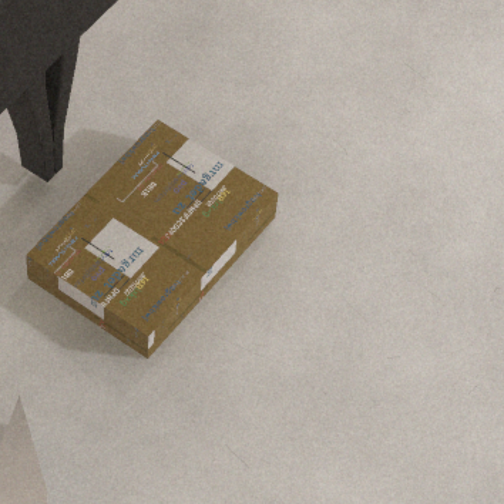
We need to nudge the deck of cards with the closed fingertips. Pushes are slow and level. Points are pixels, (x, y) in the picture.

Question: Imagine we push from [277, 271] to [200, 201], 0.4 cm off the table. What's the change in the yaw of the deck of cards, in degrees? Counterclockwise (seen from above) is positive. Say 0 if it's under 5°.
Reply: 31
